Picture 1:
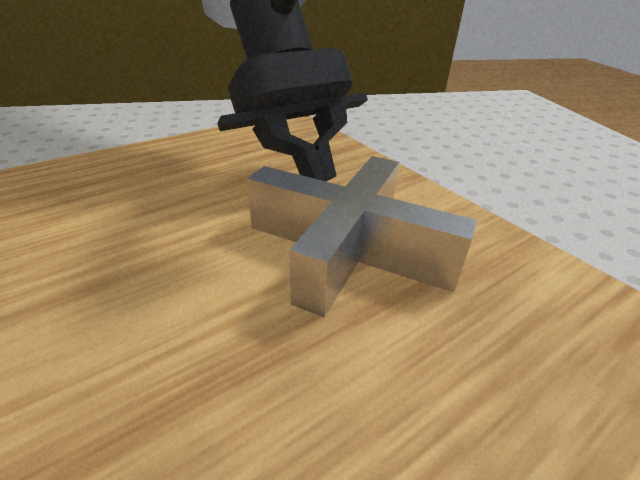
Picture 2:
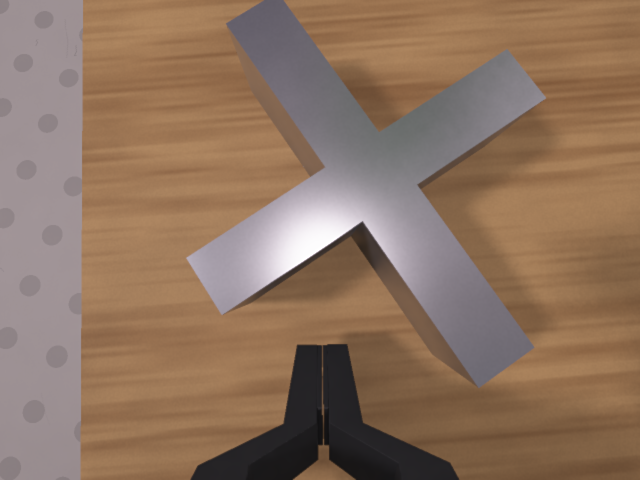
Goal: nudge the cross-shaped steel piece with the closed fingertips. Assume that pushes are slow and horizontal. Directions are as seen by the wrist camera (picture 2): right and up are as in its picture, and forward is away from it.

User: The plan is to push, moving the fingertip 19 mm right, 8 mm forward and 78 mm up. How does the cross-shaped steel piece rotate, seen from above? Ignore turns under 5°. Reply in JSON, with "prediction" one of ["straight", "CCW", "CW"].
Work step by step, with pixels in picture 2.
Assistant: The push goes from (322, 364) to (378, 130).
In picture 2, it goes mostly up.
The center of mass is at (362, 192).
The push's line passes through the center of mass.
Pushing up, through the center of mass, slides it with almost no turn.
Answer: {"prediction": "straight"}

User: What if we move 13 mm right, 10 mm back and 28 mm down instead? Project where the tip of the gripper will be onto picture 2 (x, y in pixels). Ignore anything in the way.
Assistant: (366, 475)

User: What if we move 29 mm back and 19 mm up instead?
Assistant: (323, 332)
